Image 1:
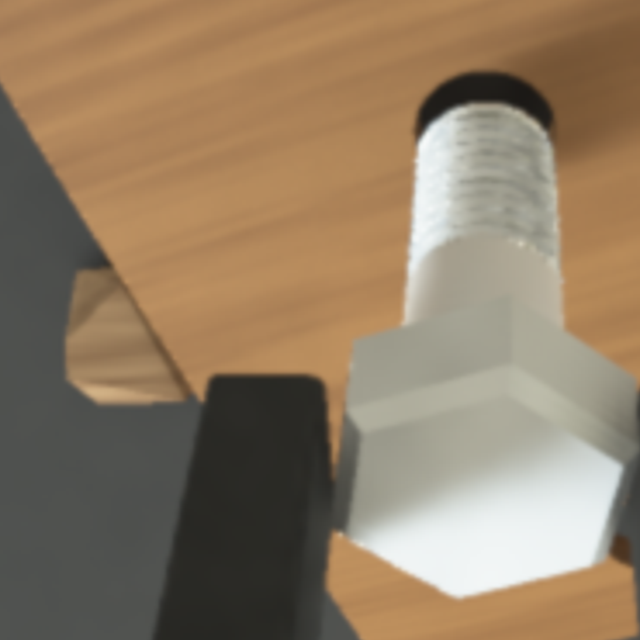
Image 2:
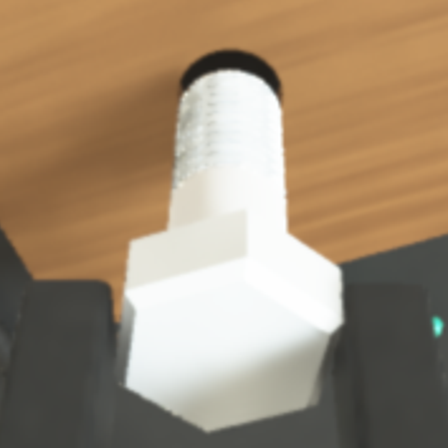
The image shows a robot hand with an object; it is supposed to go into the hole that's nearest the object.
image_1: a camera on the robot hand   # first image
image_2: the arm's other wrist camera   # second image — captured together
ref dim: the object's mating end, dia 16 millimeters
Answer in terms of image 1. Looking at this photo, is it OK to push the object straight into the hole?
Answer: Yes. It's lined up and straight, so push it straight in.
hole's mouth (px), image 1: (485, 132)
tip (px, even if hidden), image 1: (486, 159)
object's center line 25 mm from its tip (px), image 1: (484, 294)
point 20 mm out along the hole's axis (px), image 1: (483, 231)
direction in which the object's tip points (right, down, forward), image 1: [-0.01, -0.65, 0.76]
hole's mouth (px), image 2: (230, 94)
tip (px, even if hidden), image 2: (229, 112)
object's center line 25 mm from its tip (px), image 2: (227, 209)
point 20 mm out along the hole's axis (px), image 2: (229, 166)
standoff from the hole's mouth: 5.6 mm
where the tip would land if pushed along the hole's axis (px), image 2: (229, 94)
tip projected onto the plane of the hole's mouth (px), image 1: (486, 133)
